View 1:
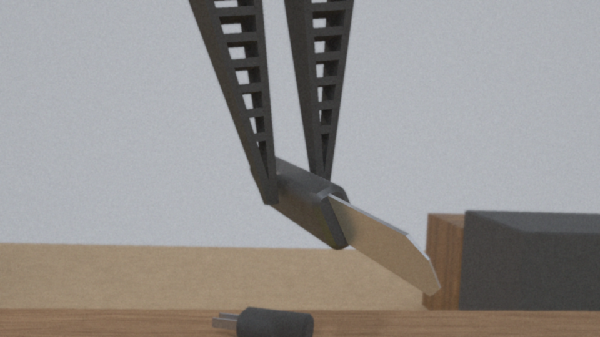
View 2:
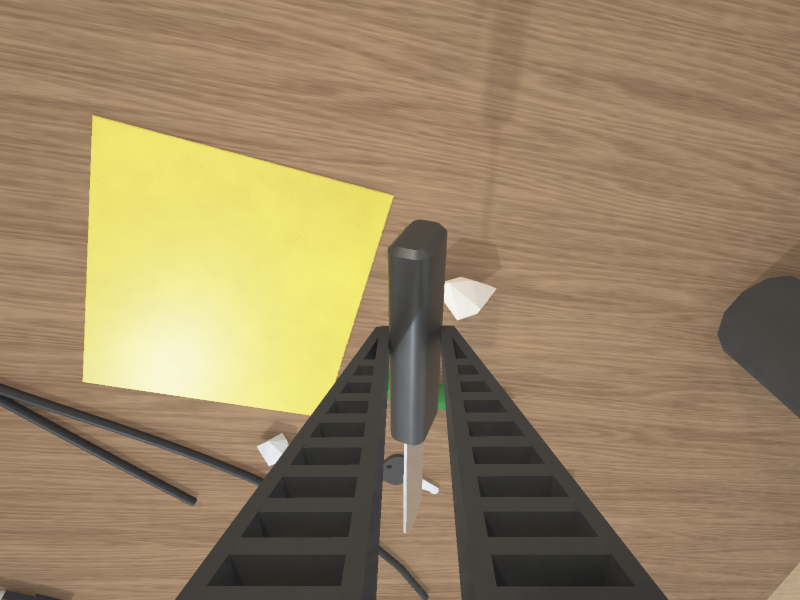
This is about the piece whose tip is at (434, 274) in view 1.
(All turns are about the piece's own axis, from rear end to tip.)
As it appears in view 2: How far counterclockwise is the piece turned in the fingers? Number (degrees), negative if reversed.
-20.5
